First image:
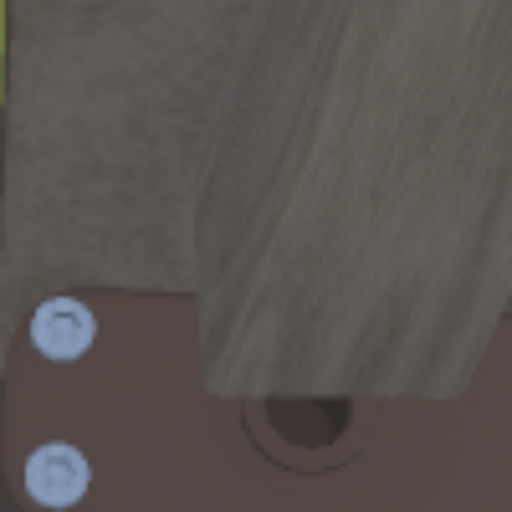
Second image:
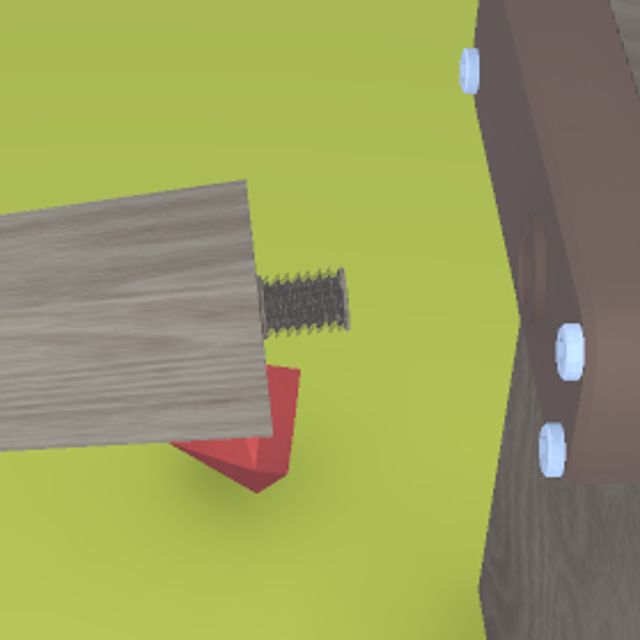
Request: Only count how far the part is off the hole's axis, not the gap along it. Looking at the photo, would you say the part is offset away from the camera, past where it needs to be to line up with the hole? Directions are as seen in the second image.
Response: No
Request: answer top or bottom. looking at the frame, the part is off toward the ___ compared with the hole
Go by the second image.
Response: bottom
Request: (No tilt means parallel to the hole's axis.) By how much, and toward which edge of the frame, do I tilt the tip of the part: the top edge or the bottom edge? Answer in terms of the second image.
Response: 5° toward the bottom edge
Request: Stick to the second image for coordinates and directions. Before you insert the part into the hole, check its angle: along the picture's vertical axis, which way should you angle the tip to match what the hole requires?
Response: Down
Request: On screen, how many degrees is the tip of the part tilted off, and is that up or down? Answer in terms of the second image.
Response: 5°, up
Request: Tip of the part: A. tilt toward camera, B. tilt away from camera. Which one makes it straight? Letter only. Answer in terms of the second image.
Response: B
